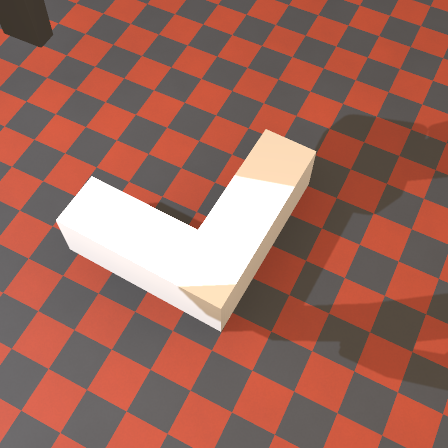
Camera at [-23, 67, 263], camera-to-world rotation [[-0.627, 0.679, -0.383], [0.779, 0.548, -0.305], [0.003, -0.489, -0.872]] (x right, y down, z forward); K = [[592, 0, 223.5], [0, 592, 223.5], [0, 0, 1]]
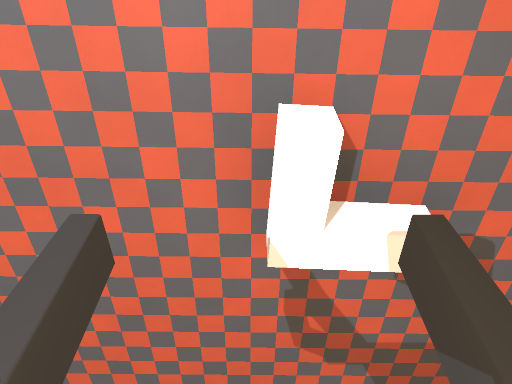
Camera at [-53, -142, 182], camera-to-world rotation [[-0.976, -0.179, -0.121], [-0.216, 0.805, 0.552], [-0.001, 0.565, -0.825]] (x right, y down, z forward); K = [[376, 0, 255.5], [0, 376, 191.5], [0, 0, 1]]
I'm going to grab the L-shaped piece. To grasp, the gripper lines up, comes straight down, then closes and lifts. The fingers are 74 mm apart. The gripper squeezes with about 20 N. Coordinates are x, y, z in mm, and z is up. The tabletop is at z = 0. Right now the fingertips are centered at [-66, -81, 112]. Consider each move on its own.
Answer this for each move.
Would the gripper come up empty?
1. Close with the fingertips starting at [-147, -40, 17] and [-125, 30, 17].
No.
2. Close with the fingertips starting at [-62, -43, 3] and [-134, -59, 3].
No.
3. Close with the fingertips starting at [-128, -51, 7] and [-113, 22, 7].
No.
